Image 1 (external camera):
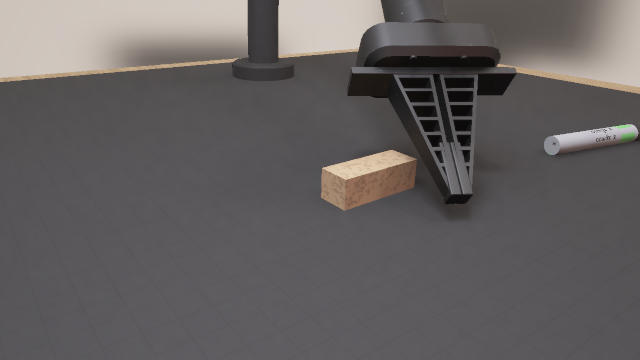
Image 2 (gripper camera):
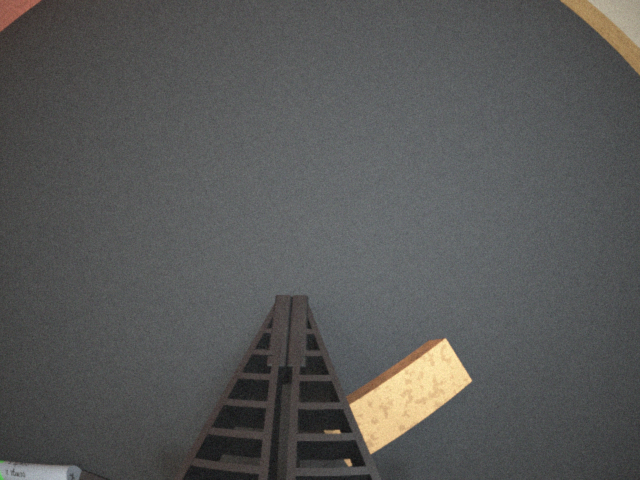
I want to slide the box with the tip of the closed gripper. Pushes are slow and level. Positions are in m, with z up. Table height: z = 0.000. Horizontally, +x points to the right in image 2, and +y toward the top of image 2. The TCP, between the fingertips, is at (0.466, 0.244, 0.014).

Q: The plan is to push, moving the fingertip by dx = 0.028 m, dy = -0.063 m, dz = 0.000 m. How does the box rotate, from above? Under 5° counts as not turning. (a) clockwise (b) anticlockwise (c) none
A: b

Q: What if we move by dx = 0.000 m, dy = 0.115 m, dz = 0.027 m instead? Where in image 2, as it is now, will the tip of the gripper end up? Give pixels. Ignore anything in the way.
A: (297, 70)

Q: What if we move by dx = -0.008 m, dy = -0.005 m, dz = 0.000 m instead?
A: (273, 317)

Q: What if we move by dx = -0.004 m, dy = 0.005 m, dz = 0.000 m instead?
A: (284, 295)
